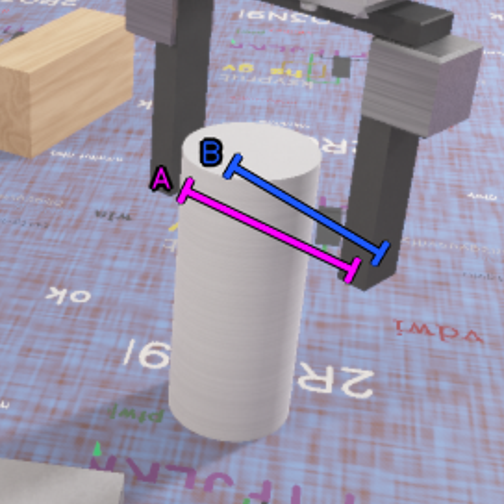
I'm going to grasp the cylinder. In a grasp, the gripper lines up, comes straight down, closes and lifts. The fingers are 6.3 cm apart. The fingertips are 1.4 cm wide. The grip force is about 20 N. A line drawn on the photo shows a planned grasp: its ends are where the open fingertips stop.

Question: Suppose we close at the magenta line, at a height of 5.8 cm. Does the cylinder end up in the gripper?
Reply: Yes.
